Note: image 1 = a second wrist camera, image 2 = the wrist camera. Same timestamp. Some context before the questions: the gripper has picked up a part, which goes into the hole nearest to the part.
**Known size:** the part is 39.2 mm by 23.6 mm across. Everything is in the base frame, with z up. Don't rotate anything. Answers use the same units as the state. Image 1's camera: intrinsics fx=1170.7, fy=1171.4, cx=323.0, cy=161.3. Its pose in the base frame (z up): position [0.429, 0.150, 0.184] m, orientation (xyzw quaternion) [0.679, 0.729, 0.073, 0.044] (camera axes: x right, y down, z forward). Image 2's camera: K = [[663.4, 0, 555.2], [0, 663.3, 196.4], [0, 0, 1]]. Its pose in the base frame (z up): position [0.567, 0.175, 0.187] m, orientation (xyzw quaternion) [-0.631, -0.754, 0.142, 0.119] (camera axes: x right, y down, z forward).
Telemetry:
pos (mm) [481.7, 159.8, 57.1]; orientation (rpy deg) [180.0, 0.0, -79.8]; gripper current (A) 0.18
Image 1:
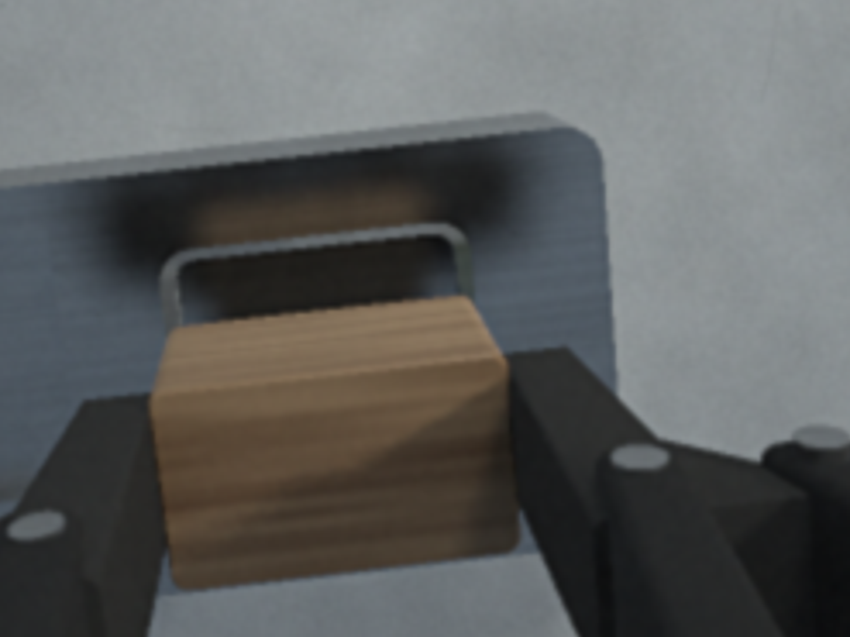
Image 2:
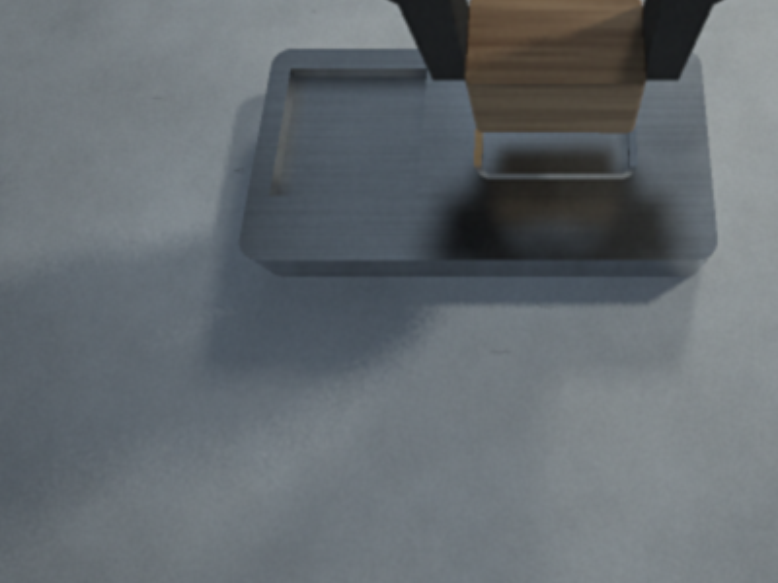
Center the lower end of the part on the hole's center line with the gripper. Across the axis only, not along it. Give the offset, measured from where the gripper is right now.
[-1.0, 0.0, 0.0]

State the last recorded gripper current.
0.18 A
